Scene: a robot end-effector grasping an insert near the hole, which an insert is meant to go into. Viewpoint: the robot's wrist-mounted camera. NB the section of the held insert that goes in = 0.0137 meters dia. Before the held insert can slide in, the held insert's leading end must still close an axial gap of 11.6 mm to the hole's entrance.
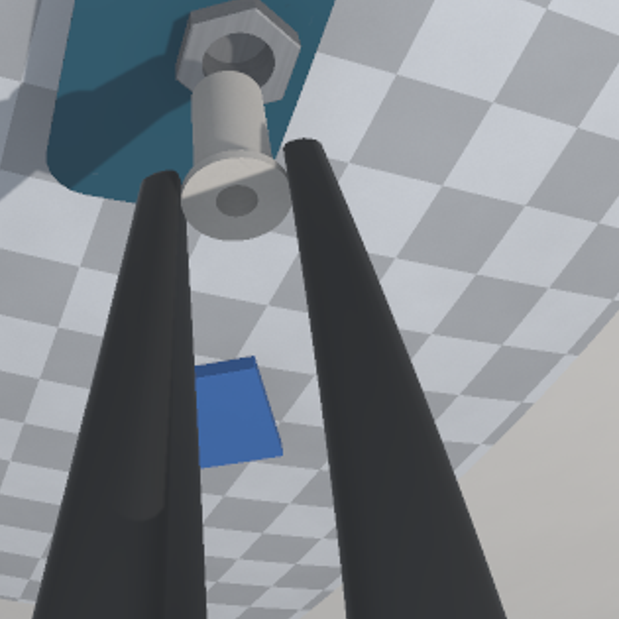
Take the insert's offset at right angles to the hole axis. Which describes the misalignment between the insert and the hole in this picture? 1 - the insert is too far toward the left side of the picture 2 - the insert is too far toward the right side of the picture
1
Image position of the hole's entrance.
(238, 64)
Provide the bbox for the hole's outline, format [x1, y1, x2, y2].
[202, 32, 274, 94]
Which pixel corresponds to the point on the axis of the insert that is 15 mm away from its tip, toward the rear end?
(231, 149)
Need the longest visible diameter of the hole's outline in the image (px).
73
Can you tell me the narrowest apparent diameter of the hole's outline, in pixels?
61
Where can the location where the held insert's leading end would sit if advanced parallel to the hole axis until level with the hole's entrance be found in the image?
(223, 67)
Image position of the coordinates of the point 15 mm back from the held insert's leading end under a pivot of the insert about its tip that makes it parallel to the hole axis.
(231, 149)
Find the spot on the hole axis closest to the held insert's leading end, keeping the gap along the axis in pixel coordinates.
(242, 97)
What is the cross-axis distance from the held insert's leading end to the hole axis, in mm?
3.2
